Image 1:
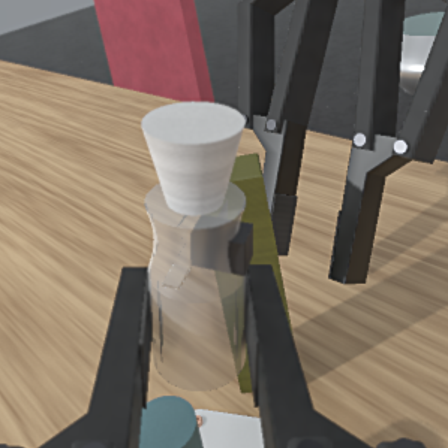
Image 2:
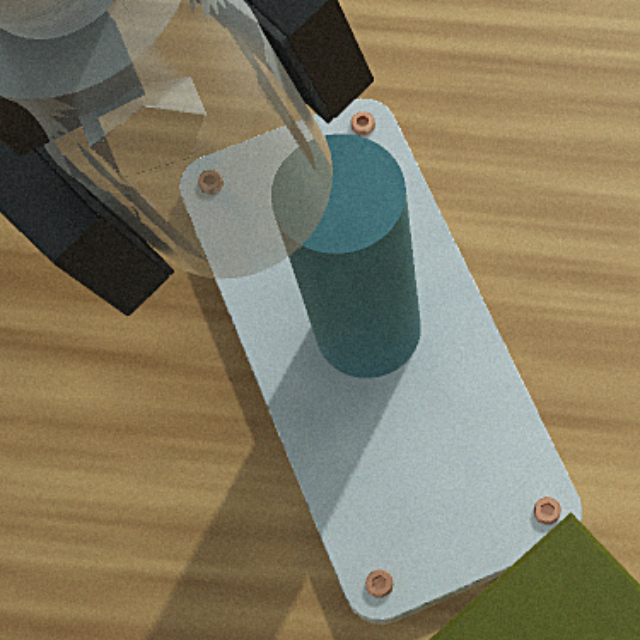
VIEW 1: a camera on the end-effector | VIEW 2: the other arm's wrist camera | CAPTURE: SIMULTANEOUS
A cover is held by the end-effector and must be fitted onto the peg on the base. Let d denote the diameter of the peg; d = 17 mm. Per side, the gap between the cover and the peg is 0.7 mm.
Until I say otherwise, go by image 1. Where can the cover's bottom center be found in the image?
(198, 353)
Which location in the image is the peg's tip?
(162, 424)
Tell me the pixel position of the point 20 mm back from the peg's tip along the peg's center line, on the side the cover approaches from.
(145, 356)
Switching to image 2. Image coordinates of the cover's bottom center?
(234, 183)
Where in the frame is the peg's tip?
(338, 192)
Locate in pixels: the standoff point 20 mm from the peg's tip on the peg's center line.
(319, 103)
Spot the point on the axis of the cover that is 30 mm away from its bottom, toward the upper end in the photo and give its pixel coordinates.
(116, 40)
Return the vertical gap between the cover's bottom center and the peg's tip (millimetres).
18.4 mm
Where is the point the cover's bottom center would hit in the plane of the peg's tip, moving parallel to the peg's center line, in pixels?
(262, 257)
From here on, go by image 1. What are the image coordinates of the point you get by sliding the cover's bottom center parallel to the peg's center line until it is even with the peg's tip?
(213, 415)
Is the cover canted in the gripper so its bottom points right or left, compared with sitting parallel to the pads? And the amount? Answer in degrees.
0°
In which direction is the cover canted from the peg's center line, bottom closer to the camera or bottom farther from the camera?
Farther
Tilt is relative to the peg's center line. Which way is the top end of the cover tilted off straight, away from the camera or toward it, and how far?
Toward the camera, 4 degrees
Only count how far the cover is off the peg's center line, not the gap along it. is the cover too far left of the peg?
no
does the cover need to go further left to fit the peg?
yes
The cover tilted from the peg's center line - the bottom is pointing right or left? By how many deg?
Left, 9°
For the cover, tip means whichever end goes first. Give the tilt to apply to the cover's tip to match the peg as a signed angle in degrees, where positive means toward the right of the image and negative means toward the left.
+9°
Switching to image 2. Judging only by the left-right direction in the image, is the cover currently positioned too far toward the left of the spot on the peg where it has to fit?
Yes
